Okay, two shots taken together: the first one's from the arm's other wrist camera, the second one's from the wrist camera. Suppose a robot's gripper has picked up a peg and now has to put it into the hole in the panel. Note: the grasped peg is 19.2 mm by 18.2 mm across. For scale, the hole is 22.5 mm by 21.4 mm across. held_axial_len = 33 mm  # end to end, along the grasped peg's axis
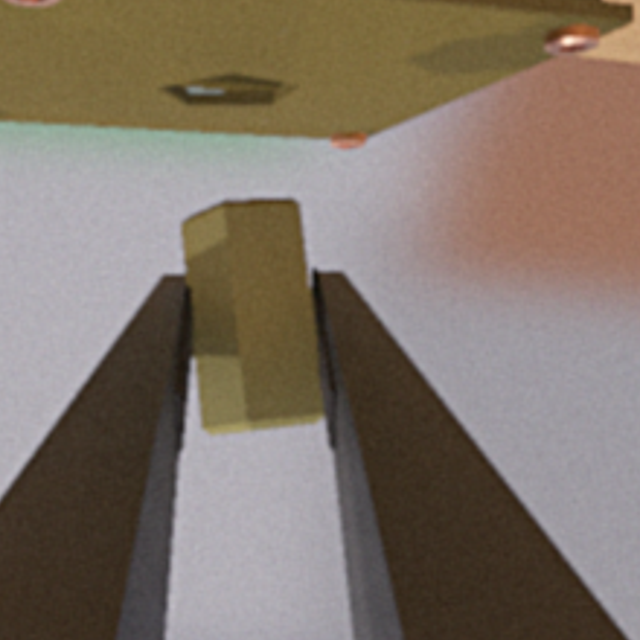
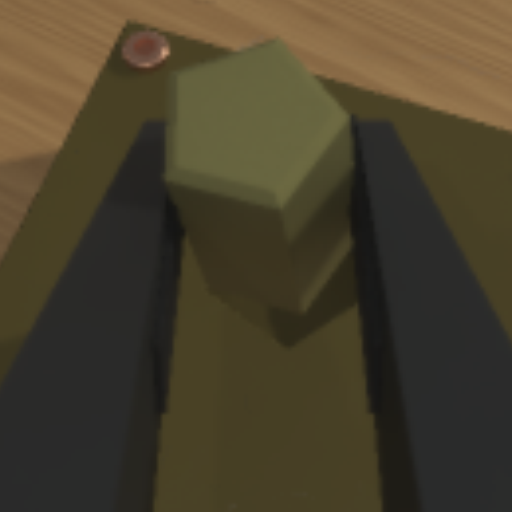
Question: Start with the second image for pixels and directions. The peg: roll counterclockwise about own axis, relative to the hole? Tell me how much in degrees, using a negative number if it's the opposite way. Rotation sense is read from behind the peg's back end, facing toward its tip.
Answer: 19.5
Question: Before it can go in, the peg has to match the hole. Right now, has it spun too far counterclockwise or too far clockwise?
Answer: counterclockwise
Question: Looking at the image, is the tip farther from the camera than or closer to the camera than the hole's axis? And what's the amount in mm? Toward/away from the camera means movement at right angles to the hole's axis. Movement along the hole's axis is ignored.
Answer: 6.2 mm closer
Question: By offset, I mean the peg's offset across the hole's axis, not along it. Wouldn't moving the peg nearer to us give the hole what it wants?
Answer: No
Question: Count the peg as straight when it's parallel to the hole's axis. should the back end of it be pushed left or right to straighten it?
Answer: right
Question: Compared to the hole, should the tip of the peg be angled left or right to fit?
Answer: Left.
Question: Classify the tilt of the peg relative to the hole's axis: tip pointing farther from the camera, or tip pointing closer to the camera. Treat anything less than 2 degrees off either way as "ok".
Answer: Farther
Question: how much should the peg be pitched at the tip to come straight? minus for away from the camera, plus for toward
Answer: +5.1°
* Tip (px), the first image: (244, 209)
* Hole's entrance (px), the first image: (232, 93)
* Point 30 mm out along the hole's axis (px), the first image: (235, 281)
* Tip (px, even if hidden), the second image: (276, 242)
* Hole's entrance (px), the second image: (288, 266)
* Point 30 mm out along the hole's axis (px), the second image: (292, 154)
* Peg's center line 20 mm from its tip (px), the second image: (260, 173)
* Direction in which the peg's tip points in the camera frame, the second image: [0.09, 0.48, 0.87]
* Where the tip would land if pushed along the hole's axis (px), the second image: (275, 307)
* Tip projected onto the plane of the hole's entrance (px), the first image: (242, 83)
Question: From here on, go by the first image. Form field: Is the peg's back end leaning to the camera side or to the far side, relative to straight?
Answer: The back end leans 5.0° to the camera side.
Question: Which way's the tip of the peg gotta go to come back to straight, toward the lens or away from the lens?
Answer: Toward
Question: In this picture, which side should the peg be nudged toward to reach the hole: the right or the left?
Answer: It should be nudged toward the left.
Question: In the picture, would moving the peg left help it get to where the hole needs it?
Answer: Yes
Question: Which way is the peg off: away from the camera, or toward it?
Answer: toward
